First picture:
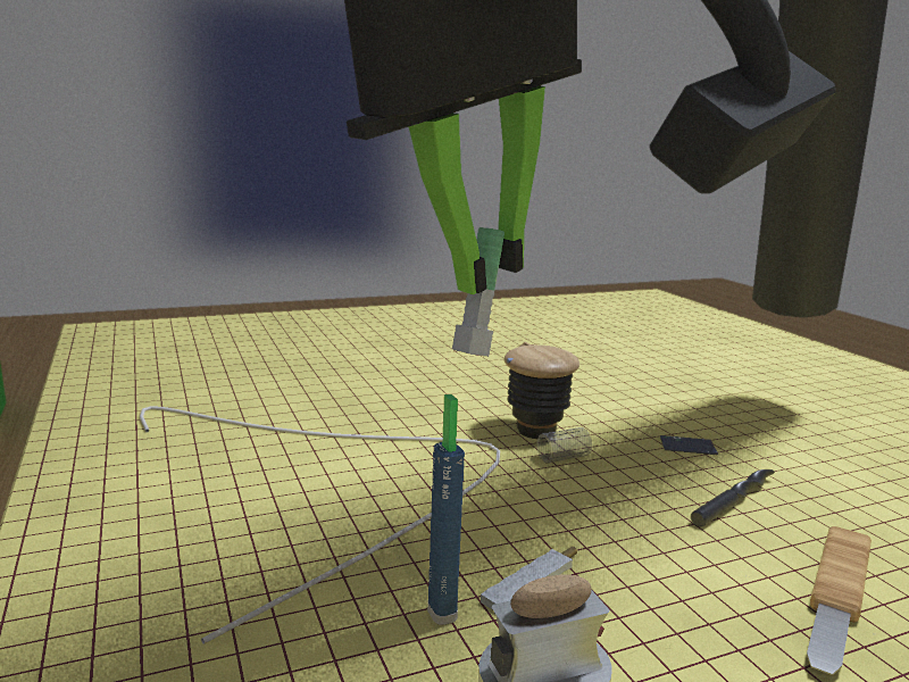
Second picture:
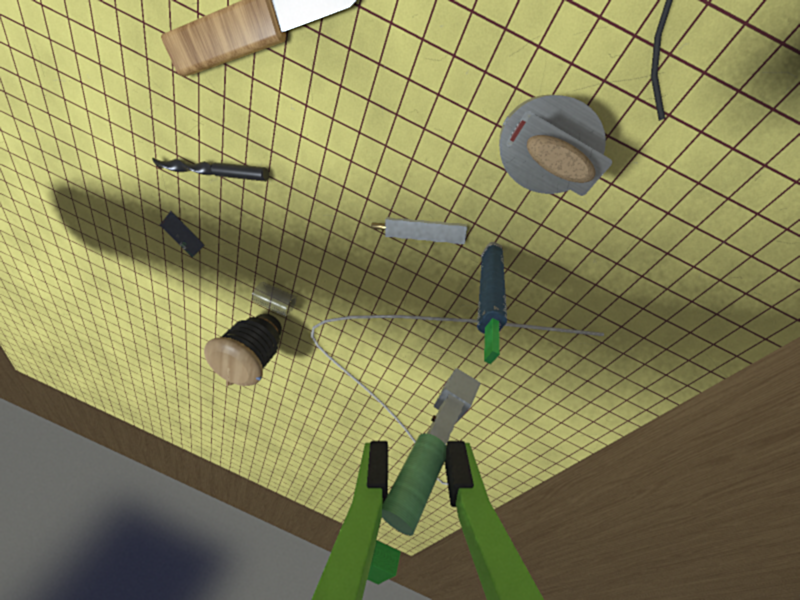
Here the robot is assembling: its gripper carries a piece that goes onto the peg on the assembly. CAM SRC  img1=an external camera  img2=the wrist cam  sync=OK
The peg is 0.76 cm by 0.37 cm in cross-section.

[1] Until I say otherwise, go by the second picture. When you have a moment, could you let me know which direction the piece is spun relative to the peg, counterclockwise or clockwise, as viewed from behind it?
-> Counterclockwise
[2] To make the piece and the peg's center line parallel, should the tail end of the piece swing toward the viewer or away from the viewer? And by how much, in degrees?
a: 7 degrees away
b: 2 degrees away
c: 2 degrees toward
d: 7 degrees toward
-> c
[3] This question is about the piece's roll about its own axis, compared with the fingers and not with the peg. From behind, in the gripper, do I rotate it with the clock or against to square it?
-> against
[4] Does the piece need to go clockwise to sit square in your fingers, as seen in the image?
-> No
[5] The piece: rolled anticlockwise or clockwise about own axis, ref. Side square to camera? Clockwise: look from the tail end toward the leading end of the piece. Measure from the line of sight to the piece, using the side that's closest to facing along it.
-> clockwise
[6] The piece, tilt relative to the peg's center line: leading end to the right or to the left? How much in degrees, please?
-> 15 degrees right
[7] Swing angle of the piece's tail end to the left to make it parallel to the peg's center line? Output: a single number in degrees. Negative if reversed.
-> -15
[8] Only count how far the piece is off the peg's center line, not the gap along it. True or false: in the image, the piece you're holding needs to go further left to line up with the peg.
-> False
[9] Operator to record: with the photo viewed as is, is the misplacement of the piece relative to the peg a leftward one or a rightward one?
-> Leftward
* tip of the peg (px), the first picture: (451, 397)
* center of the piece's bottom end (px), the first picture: (470, 353)
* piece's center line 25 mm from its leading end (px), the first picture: (479, 297)
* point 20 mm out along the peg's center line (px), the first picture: (452, 354)
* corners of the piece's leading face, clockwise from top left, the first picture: (451, 349), (471, 352), (489, 356), (468, 354)
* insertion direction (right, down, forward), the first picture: [-0.04, 0.96, 0.28]
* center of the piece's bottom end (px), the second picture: (461, 384)
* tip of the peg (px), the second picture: (491, 357)
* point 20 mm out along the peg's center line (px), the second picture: (491, 392)
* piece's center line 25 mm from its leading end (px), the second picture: (437, 435)
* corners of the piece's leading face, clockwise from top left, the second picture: (456, 367), (481, 382), (467, 400), (443, 385)
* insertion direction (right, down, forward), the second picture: [0.25, -0.55, 0.80]
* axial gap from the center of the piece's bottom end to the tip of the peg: 18.0 mm
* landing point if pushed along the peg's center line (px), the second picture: (464, 354)
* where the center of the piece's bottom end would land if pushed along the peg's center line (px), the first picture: (468, 390)
